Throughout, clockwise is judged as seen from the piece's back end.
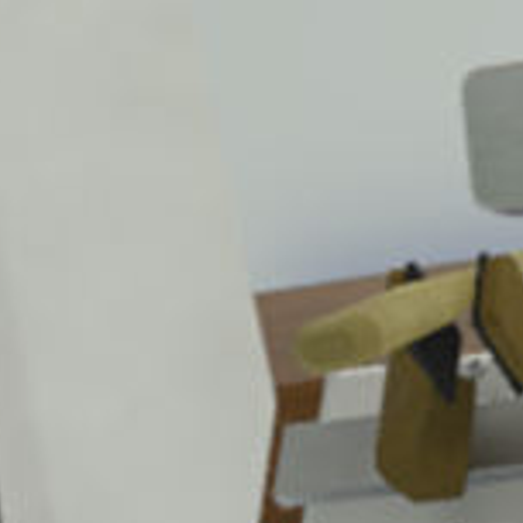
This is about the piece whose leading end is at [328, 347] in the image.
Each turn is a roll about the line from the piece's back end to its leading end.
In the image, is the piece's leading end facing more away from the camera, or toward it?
toward
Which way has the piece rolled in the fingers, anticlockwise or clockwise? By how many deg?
clockwise, 5 degrees
